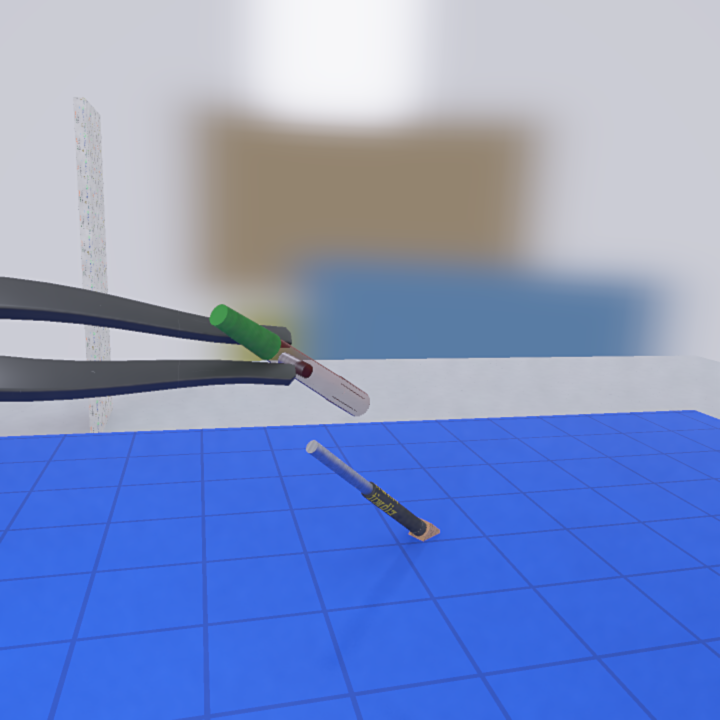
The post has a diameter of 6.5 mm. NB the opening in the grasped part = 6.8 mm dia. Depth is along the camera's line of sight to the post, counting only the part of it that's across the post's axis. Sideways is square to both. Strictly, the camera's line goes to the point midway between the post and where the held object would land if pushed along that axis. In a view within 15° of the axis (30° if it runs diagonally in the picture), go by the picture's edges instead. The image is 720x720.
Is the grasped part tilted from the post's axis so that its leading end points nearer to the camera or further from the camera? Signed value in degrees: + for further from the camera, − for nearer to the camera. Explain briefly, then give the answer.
If it were straight, the grasped part would be seen about 45° from end-on
It's seen about 37° from end-on
Its rear end leans 45 - 37 = 8° nearer to the camera, so its leading end points further from the camera
Answer: +8

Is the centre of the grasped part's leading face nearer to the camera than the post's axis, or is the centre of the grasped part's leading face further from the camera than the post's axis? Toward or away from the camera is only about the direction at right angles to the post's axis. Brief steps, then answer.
Leading end at [358, 404], post at [311, 446]
Gap along the axis ≈ 7.8 mm
Pushed straight on, it lands at [367, 412]
Its miss has a component of 21.5 px nearer to the camera
Scale that way ≈ 1.57 px/mm
Offset = 21.5 / 1.57 = 13.7 mm
Answer: nearer

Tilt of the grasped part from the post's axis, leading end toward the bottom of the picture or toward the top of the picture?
up

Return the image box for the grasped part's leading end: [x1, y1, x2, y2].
[347, 391, 370, 416]

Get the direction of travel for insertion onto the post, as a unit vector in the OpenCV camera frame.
[0.52, 0.53, 0.67]

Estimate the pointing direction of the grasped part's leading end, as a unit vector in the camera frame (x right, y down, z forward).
[0.50, 0.38, 0.78]

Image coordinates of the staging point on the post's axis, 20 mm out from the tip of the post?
[285, 426]

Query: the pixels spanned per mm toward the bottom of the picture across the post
2.2

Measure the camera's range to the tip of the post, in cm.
28.8 cm
